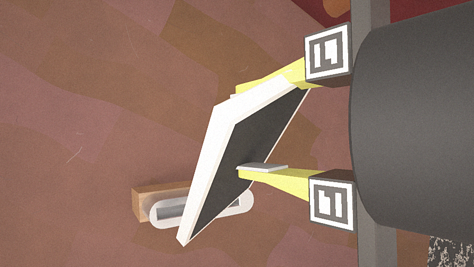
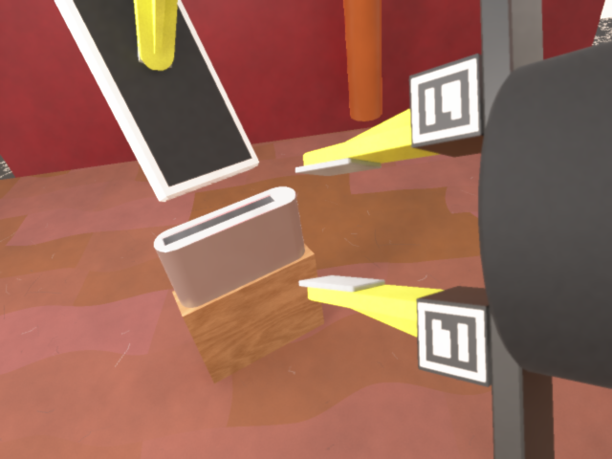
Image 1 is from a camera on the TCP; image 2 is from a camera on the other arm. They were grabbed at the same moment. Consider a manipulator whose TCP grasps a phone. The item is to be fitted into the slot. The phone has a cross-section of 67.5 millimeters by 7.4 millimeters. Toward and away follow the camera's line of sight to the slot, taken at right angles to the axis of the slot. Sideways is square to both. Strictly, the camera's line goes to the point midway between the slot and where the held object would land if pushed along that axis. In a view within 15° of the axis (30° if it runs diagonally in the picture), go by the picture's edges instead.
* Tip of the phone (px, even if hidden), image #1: (216, 210)
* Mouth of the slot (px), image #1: (201, 206)
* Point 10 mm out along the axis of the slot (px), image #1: (205, 208)
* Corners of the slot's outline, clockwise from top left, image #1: (157, 208), (238, 195), (239, 204), (157, 220)
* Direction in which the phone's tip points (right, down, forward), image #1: [-0.27, 0.65, 0.71]
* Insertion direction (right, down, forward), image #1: [-0.46, 0.11, 0.88]
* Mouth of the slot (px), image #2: (220, 218)
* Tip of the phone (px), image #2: (215, 181)
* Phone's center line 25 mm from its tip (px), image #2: (194, 140)
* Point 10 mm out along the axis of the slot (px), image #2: (216, 204)
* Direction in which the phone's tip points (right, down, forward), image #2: [0.43, 0.90, 0.11]
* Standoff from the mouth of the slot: 0.024 m
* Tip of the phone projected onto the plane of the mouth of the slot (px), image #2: (225, 216)
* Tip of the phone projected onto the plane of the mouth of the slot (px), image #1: (205, 206)

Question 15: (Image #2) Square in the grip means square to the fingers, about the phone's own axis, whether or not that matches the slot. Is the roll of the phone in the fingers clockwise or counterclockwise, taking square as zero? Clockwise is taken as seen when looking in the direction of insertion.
Counterclockwise

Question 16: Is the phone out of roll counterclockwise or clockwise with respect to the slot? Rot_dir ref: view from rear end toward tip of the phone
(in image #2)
Counterclockwise

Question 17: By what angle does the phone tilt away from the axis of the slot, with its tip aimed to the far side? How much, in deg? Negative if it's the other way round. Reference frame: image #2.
-33

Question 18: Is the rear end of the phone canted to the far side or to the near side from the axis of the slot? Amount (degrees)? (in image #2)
33 degrees to the far side

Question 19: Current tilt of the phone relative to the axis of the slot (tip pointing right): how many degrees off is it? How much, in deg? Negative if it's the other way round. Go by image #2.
10

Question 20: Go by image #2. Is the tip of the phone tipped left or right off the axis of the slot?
Right
